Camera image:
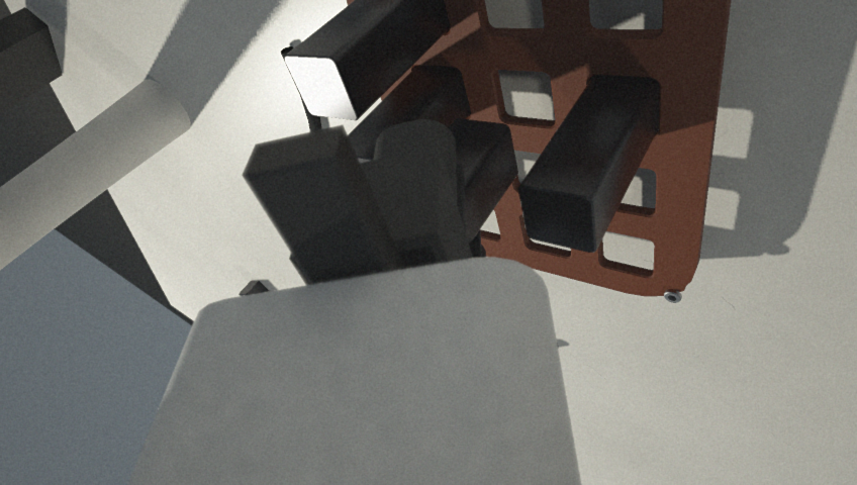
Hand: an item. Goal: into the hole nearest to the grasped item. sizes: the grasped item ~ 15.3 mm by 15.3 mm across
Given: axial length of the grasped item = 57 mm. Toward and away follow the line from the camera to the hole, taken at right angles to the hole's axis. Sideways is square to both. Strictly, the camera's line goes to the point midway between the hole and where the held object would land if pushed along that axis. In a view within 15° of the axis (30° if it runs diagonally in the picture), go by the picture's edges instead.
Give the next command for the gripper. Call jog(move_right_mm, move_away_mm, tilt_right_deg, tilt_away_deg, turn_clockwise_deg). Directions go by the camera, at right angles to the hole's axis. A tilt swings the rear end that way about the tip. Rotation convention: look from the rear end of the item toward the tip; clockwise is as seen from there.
jog(0.2, -0.1, 0, 0, 0)
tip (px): (486, 146)
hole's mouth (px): (523, 99)
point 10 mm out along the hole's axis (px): (506, 121)
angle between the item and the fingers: 30.7 degrees
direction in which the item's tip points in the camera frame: [0.51, -0.69, 0.51]
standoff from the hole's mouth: 21 mm
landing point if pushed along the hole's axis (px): (522, 99)
